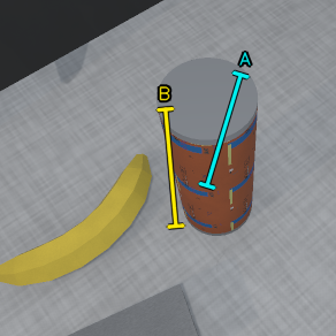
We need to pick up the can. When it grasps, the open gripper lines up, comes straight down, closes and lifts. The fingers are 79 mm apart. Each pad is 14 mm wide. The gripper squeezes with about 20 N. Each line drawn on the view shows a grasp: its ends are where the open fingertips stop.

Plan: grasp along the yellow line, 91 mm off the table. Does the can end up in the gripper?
No.
